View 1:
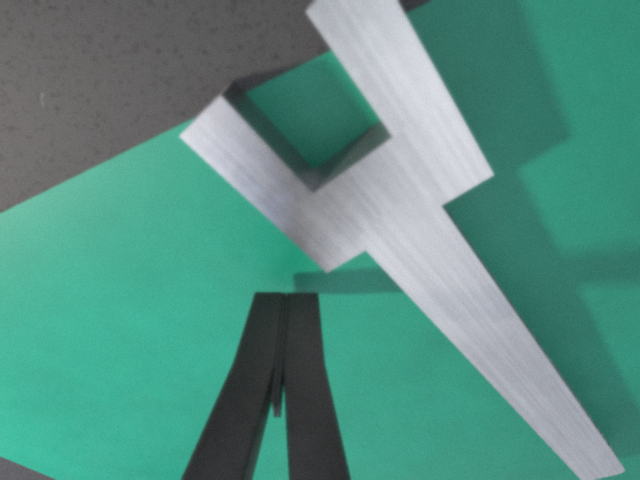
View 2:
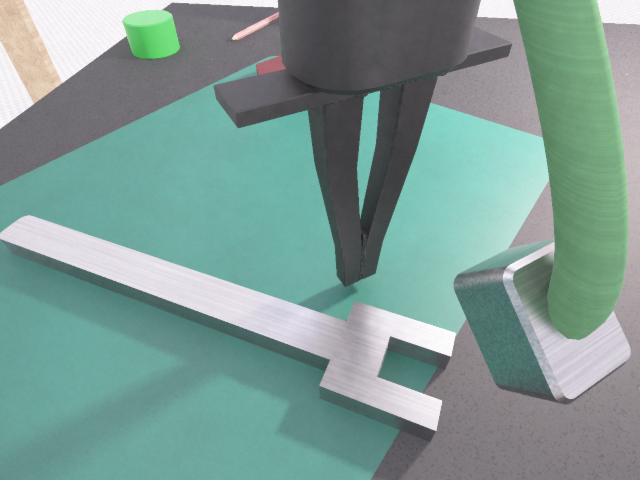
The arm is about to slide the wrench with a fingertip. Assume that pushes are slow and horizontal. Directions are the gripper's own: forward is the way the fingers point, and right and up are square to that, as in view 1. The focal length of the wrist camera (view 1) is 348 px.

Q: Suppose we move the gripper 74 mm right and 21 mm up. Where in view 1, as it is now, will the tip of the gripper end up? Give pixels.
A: (520, 259)

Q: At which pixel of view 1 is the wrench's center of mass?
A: (496, 339)

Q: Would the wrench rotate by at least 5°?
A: Yes

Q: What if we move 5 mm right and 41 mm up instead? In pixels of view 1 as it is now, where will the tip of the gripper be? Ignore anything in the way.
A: (299, 202)

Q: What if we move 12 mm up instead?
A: (284, 276)

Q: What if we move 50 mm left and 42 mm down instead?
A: (171, 369)

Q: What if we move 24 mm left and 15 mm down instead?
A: (222, 328)
